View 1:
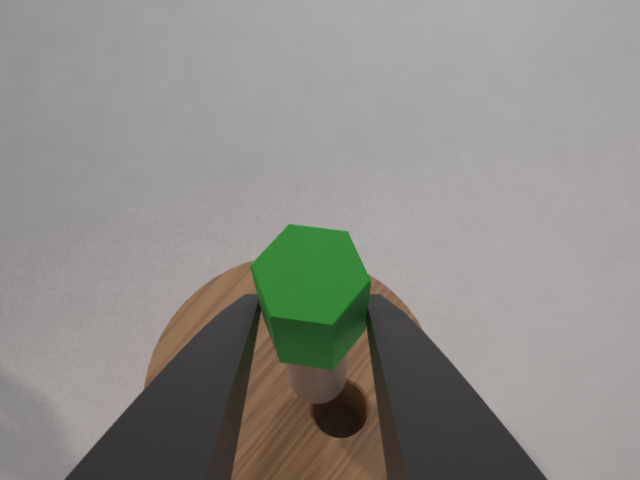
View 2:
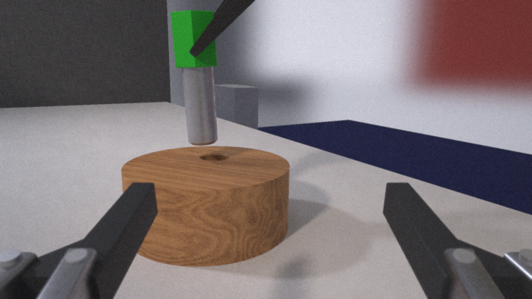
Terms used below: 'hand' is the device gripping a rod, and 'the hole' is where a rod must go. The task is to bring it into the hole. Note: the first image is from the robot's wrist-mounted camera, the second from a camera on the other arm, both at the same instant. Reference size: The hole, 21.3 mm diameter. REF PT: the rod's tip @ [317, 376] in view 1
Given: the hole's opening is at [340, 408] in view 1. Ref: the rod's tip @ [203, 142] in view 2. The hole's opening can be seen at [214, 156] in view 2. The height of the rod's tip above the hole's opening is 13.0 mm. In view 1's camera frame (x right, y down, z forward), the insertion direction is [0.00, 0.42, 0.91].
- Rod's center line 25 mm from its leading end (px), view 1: [316, 354]
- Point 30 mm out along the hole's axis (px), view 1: [342, 391]
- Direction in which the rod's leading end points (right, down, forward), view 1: [0.02, 0.48, 0.88]
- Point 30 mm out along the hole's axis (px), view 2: [214, 117]
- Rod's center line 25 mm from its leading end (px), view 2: [200, 108]
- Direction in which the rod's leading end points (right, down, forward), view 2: [0.03, 0.97, 0.25]
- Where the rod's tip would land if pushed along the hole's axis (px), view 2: [203, 160]
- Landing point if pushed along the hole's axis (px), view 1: [317, 384]
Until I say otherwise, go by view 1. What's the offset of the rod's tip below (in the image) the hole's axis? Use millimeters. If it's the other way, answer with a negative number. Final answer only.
-9
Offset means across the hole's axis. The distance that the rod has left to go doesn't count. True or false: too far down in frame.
False
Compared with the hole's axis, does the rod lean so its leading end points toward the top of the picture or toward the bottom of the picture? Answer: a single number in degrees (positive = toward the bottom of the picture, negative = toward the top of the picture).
+3
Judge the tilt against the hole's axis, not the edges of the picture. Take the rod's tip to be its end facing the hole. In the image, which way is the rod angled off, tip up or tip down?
Tip down
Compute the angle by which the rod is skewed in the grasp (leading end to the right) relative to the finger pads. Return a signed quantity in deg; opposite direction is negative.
+1
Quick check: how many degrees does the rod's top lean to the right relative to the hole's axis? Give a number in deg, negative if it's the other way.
-1
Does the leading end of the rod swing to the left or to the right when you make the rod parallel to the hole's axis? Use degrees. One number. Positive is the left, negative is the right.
+1
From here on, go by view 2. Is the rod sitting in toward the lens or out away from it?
in
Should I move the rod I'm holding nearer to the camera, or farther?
I should move it farther.
